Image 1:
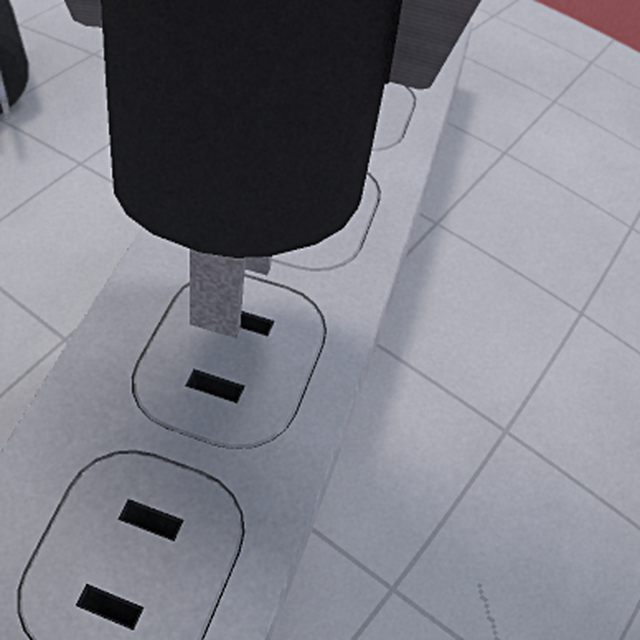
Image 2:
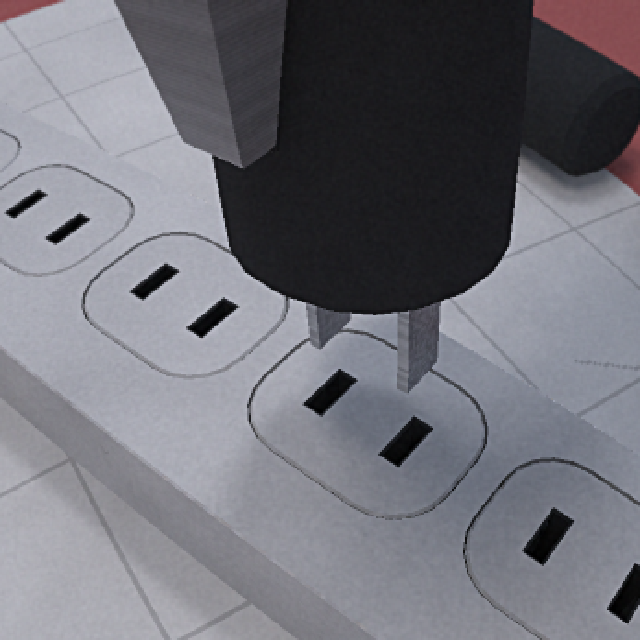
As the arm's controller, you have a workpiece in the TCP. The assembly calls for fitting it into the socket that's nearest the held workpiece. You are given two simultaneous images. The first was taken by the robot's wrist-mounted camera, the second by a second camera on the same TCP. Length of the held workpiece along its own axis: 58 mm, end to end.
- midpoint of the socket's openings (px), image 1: (231, 352)
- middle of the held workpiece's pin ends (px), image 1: (231, 297)
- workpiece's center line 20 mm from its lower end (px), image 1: (239, 173)
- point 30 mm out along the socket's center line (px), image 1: (231, 200)
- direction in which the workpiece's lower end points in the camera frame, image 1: [-0.05, 0.59, 0.81]
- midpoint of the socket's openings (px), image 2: (367, 416)
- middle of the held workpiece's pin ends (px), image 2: (373, 354)
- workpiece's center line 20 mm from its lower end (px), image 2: (368, 219)
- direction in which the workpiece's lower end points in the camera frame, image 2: [0.06, 0.56, 0.83]
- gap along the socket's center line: 12.6 mm
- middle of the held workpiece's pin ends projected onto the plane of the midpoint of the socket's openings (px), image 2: (367, 416)
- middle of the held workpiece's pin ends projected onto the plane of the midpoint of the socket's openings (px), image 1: (231, 352)
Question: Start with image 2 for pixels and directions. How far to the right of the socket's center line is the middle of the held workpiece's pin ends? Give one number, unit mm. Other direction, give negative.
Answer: 0.0
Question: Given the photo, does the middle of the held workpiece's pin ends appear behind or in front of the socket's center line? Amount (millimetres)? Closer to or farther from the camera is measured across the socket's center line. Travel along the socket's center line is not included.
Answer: 0.0 mm
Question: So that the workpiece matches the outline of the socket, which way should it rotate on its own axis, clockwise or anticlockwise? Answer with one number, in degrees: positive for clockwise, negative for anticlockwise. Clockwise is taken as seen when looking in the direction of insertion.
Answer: 1
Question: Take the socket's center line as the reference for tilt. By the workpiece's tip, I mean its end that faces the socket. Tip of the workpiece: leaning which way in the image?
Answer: Right
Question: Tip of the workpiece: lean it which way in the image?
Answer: Left
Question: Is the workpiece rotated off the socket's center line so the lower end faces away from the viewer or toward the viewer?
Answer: toward
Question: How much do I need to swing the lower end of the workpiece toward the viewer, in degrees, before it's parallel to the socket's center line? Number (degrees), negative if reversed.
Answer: -4
